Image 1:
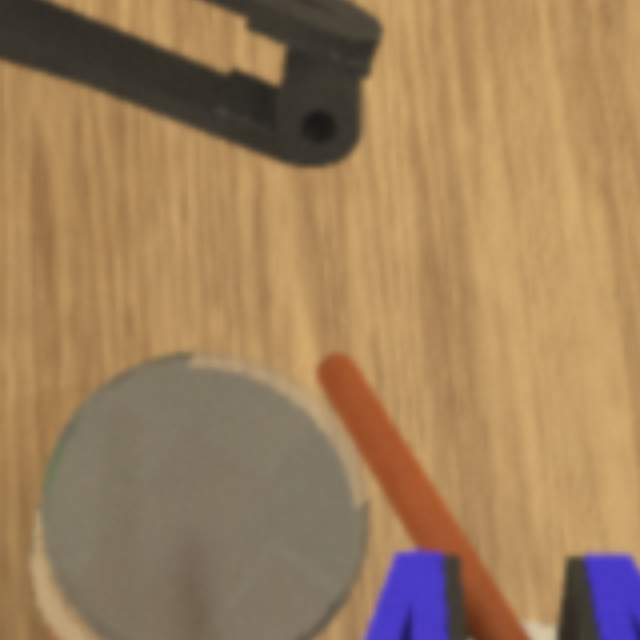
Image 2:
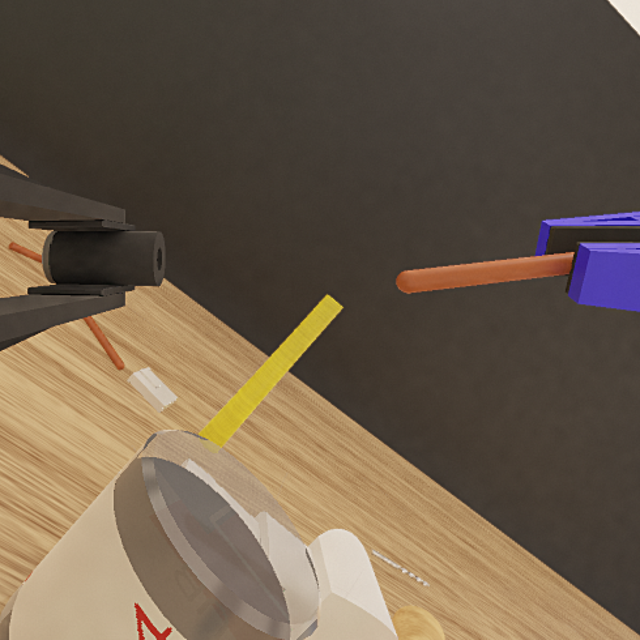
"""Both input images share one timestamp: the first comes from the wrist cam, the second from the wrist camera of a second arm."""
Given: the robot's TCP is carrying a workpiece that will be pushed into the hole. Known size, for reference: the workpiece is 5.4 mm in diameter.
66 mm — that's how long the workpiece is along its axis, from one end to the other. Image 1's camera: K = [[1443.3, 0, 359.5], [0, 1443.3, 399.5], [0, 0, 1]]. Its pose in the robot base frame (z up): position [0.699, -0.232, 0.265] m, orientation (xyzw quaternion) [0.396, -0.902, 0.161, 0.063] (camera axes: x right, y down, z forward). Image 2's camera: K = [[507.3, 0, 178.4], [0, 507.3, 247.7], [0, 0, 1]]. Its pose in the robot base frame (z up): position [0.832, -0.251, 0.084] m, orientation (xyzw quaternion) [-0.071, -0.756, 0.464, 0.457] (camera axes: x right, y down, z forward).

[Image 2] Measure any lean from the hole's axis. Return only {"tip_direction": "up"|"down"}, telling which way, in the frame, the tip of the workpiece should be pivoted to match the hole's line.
{"tip_direction": "up"}
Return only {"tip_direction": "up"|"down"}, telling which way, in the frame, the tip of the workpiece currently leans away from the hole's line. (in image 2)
{"tip_direction": "down"}
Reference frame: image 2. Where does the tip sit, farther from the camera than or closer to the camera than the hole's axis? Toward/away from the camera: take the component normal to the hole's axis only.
Farther
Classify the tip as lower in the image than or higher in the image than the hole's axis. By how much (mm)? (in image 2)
4.7 mm lower
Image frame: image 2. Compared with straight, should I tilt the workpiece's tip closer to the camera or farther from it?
Farther from the camera.
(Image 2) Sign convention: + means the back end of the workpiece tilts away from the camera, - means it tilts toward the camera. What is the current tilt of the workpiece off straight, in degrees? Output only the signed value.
+19.1
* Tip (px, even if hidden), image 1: (331, 362)
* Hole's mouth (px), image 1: (318, 127)
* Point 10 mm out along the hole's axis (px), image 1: (316, 155)
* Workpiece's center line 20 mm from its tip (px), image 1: (386, 454)
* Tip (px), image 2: (398, 282)
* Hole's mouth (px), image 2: (159, 258)
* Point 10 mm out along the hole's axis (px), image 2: (199, 259)
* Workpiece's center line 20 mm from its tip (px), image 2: (473, 274)
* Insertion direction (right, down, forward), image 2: [-0.98, -0.01, 0.18]
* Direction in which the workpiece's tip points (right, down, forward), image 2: [-0.98, 0.10, -0.15]
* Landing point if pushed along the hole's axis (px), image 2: (163, 277)
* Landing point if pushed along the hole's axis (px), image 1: (338, 164)
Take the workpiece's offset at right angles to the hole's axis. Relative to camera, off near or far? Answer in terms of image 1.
Far
